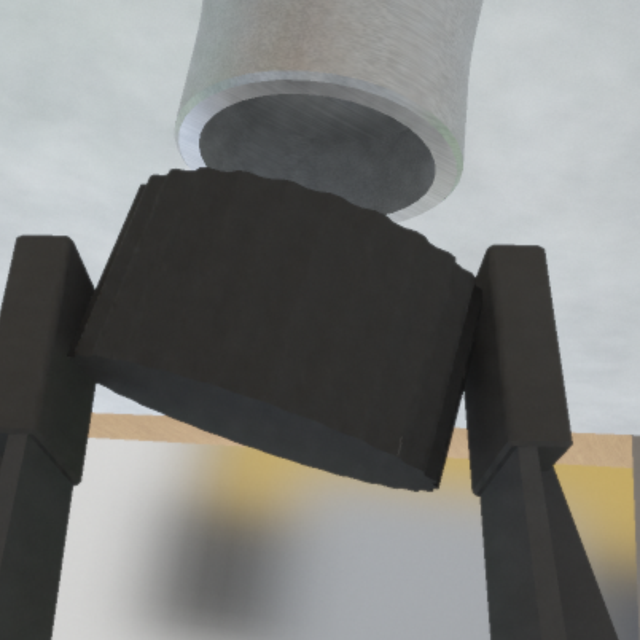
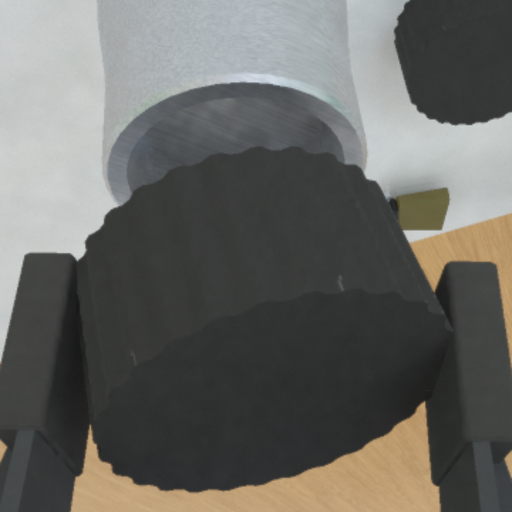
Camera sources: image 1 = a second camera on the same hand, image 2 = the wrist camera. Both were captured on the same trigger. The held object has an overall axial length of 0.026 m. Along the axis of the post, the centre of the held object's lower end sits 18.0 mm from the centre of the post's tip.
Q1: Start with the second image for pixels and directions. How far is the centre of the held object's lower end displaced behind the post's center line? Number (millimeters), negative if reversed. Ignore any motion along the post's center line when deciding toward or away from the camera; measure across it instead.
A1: 2.4

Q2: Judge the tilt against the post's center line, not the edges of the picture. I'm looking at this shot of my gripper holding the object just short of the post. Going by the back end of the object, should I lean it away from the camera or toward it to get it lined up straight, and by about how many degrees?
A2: Away from the camera, 5°

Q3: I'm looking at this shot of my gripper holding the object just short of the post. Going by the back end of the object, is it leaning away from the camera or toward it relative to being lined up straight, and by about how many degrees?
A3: Toward the camera, 5°

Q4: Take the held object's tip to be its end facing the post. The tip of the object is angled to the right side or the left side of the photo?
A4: It is angled to the left side.

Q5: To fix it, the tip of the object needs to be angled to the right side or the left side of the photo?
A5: It needs to be angled to the right side.
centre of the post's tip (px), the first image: x=315, y=164
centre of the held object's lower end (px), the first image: x=306, y=258
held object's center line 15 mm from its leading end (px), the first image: x=275, y=351
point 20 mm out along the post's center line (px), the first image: x=298, y=275
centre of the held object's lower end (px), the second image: x=238, y=267
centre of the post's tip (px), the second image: x=236, y=175
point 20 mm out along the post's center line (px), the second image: x=245, y=269
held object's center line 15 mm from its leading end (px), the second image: x=261, y=341
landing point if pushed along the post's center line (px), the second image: x=232, y=184
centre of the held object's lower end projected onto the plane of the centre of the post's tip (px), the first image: x=322, y=157
